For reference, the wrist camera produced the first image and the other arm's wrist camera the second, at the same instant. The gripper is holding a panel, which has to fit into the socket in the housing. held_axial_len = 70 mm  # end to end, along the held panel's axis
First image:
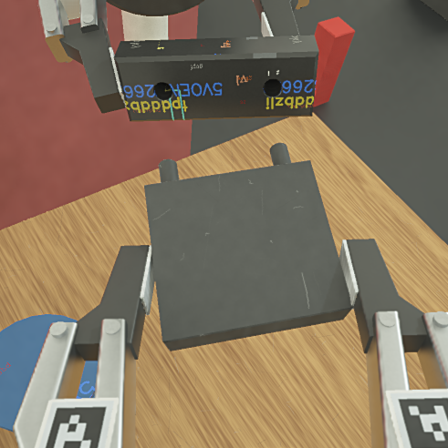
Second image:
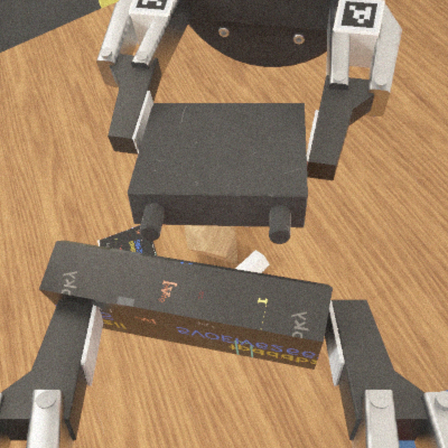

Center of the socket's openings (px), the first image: x=217, y=90
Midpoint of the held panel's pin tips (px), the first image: x=223, y=155
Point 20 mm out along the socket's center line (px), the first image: x=216, y=117
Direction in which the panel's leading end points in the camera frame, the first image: [-0.19, -0.91, 0.36]
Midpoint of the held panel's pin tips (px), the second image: x=213, y=236
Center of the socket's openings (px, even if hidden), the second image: x=196, y=279
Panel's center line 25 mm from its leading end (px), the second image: x=219, y=187
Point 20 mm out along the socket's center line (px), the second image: x=212, y=219
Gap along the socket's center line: 22.4 mm
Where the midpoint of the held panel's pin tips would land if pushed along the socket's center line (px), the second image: x=197, y=298
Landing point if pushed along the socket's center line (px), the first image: x=224, y=123
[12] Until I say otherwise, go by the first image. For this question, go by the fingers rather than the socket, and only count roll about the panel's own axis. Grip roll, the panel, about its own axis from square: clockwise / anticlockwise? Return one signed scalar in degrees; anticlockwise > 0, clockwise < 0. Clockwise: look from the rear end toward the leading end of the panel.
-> -2
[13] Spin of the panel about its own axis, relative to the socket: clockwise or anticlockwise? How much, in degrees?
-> 0 deg
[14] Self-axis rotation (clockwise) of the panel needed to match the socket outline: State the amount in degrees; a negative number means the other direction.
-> 0
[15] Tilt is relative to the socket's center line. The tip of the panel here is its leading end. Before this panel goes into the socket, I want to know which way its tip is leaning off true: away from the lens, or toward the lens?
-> Toward the lens
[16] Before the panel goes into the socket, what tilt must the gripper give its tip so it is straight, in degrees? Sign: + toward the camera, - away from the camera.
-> -18°
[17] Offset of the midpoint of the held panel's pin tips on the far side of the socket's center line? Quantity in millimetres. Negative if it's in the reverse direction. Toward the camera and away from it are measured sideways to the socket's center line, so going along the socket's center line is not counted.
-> 14.3
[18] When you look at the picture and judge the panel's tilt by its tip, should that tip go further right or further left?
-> The tip should go further right.
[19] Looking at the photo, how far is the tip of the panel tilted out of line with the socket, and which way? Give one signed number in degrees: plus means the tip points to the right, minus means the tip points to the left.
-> -11°
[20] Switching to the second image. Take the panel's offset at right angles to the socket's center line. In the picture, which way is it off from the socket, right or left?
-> right
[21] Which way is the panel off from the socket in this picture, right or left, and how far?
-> Right, 1.7 mm
